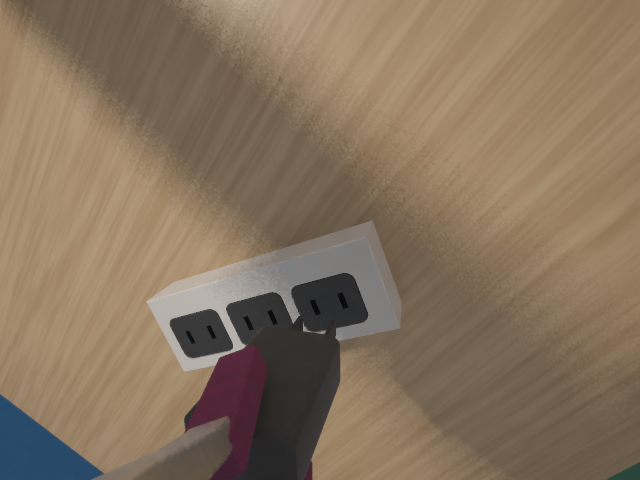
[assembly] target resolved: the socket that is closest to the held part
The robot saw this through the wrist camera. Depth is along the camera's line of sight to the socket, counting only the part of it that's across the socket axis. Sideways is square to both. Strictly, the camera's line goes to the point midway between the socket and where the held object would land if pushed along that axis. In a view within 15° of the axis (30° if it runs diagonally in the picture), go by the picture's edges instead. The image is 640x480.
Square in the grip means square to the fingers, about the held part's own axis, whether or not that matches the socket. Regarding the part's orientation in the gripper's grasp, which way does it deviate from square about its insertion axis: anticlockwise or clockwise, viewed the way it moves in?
Clockwise
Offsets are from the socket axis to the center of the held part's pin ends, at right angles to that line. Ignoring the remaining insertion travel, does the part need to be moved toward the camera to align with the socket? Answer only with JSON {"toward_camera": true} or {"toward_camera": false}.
{"toward_camera": false}
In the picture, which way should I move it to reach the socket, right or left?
right
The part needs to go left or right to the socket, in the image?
Right
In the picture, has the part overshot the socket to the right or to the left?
It has overshot to the left.
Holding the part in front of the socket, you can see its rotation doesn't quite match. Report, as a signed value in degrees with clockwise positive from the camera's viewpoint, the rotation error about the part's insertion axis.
+20 degrees
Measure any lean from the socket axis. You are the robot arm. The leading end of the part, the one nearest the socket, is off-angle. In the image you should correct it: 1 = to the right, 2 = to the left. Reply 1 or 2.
2
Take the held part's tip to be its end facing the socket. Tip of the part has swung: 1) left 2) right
2
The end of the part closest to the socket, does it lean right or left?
It leans right.
